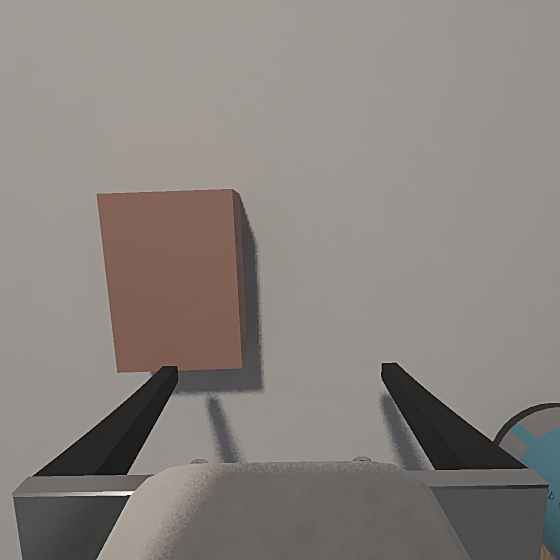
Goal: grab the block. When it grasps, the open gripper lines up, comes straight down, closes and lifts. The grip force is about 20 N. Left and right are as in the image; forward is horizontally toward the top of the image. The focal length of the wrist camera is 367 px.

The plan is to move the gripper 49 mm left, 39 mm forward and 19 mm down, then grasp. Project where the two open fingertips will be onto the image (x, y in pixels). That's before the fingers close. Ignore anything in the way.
(80, 276) and (269, 274)

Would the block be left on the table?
No
